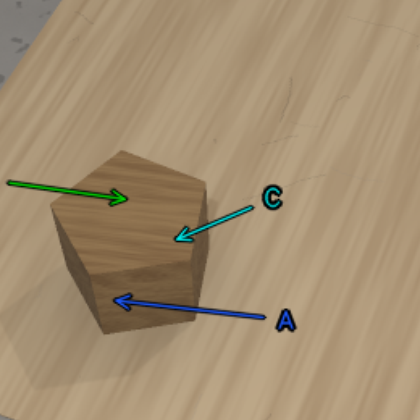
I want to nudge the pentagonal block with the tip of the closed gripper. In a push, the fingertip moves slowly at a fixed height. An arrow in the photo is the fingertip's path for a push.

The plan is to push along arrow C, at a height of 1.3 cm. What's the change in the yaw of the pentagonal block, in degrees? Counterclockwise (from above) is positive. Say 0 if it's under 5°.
0
